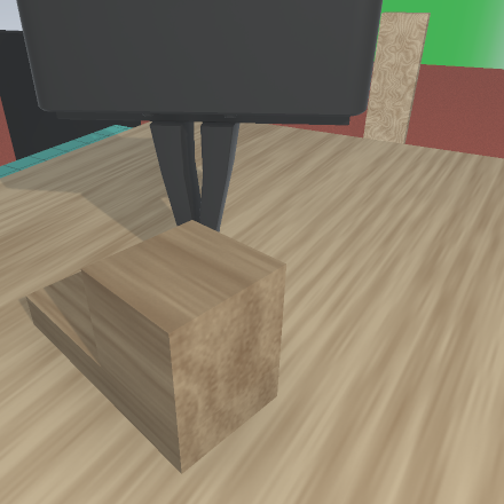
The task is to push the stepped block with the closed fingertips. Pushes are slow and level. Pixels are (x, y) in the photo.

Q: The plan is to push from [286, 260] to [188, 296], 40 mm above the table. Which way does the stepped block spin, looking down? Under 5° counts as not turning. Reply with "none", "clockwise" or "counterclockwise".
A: clockwise
